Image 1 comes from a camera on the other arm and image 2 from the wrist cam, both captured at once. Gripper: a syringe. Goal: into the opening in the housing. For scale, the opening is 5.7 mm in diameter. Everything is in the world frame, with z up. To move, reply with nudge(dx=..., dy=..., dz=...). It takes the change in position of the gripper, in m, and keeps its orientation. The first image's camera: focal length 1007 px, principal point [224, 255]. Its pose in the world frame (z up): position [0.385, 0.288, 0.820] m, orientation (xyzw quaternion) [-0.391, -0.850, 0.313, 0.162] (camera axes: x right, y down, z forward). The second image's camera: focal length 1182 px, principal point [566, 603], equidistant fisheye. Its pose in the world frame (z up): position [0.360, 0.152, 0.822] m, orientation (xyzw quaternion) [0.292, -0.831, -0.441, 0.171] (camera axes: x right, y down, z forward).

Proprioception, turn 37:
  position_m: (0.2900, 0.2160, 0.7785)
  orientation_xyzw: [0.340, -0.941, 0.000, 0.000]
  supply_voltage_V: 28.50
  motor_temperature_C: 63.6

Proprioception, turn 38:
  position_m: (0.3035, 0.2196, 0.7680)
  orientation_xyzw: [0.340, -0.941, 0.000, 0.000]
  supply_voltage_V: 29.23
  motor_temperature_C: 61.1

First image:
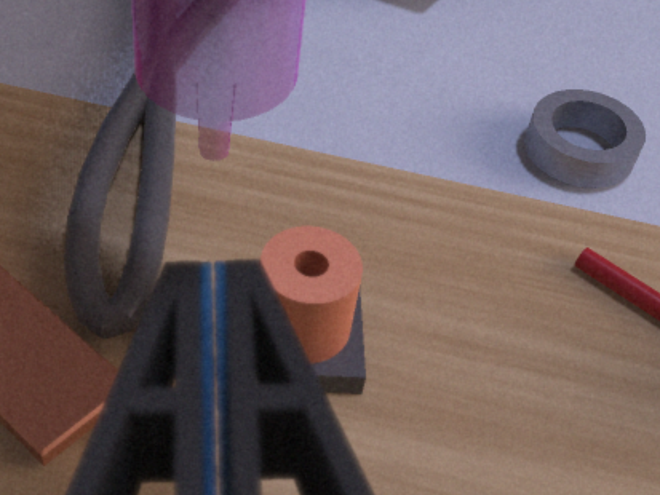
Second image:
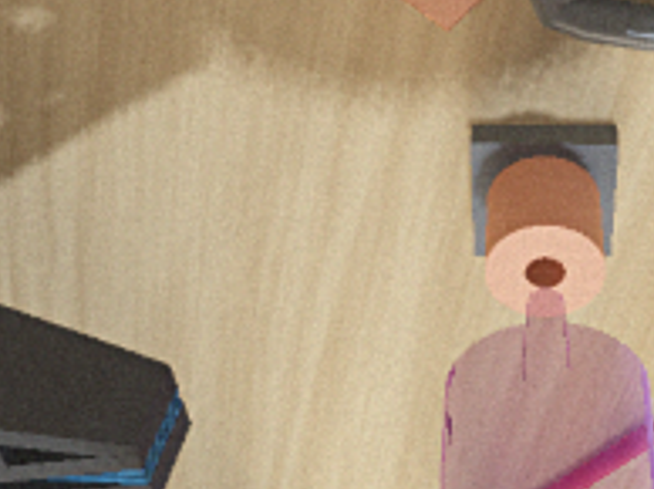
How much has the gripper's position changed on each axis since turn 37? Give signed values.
(0.0135, 0.0036, -0.0105)
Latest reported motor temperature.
61.1 C
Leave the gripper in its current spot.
nudge(dx=0.0000, dy=0.0000, dz=0.0000)
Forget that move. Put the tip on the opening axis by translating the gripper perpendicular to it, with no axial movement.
nudge(dx=-0.0104, dy=0.0125, dz=0.0000)
